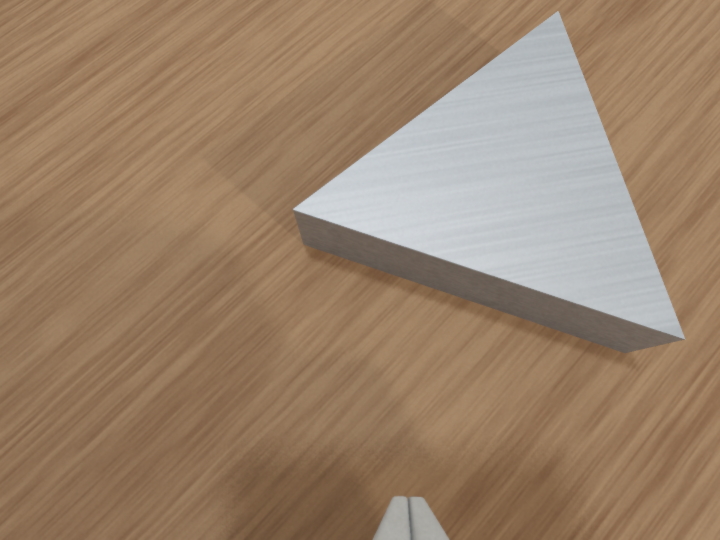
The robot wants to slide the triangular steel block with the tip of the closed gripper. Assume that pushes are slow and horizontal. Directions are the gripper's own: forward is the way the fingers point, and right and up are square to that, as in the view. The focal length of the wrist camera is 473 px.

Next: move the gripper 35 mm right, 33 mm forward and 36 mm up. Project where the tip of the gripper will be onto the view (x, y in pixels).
(572, 260)

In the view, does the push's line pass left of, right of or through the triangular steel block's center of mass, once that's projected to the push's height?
Right of it

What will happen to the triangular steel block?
It slides, and turns counterclockwise by about 20° (seen from above).
